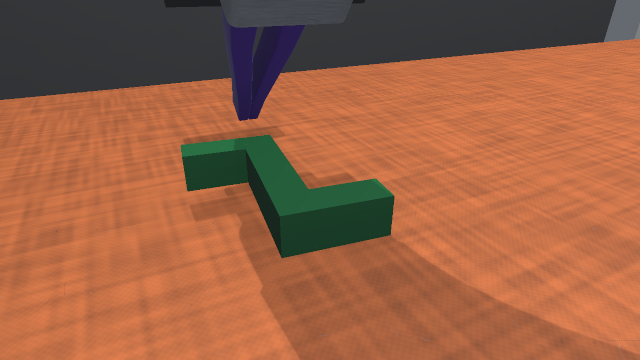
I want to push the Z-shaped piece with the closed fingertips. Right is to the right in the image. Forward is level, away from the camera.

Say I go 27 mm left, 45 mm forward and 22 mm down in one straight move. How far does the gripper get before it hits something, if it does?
All the way
